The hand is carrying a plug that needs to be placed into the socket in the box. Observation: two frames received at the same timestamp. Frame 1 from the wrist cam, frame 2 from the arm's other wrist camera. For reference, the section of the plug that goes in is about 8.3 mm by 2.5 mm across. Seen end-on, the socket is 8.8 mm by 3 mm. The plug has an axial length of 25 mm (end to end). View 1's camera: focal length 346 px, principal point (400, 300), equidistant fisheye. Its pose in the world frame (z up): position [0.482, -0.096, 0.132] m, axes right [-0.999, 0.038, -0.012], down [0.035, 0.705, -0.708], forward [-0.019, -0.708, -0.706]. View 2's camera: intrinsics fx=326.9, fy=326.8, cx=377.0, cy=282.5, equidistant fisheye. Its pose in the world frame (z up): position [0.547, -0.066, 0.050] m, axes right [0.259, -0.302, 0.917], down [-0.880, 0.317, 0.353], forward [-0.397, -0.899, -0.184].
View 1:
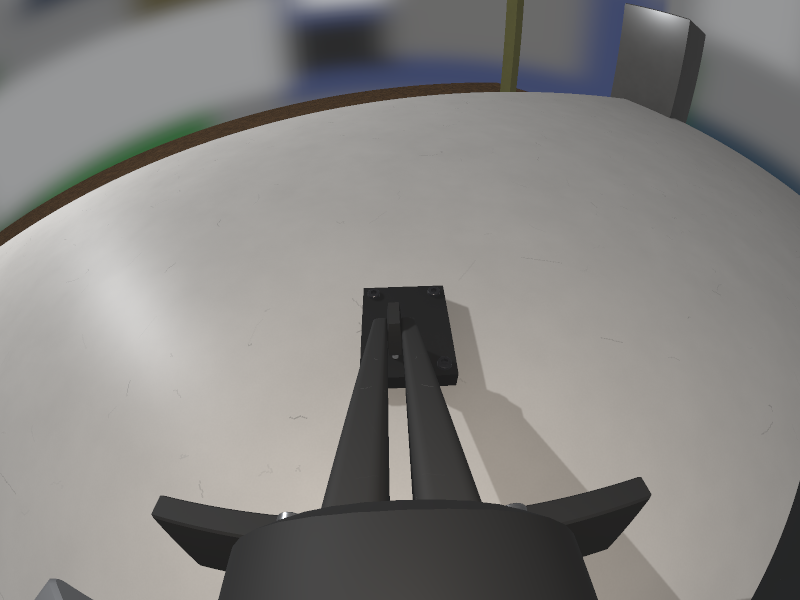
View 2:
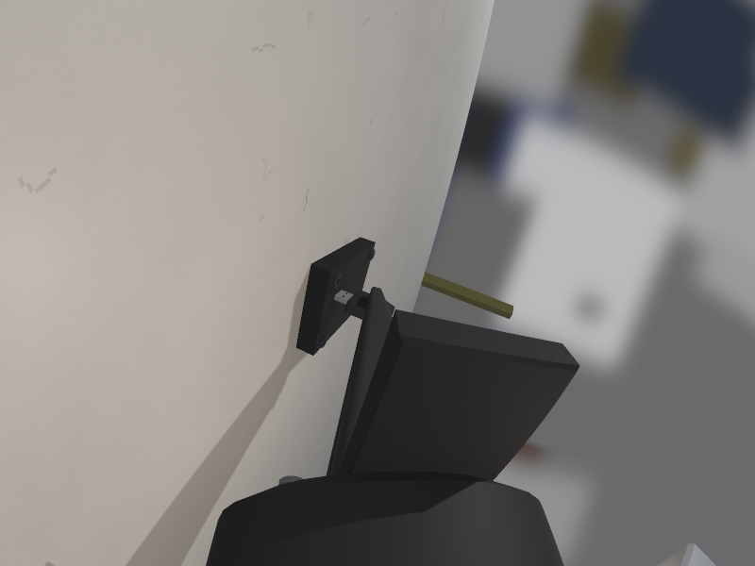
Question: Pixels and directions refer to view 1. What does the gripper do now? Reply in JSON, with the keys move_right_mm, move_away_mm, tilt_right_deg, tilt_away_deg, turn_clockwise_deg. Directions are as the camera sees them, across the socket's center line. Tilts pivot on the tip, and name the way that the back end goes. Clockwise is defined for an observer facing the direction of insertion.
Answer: {"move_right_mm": 0.0, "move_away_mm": 0.0, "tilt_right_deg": 0, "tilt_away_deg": 0, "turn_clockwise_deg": 0}
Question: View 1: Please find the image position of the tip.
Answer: (395, 351)
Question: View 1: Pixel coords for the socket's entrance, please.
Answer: (395, 351)
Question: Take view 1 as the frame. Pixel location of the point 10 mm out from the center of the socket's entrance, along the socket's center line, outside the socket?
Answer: (394, 337)
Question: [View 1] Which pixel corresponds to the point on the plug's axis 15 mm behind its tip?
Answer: (394, 329)
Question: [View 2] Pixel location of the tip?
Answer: (337, 294)
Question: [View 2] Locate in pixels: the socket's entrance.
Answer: (337, 294)
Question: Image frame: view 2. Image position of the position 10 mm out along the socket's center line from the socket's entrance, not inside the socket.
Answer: (357, 302)
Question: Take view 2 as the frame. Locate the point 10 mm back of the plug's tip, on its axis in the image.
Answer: (358, 302)
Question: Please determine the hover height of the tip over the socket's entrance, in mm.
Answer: 0.1 mm
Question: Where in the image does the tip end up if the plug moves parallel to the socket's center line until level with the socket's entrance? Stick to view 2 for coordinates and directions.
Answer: (337, 294)
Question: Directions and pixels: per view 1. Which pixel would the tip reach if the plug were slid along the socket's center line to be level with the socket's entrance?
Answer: (395, 351)
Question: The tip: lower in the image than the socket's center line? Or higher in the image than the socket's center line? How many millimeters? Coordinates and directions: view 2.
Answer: 0.0 mm
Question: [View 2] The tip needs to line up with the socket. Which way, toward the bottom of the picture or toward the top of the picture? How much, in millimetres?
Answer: 0.0 mm
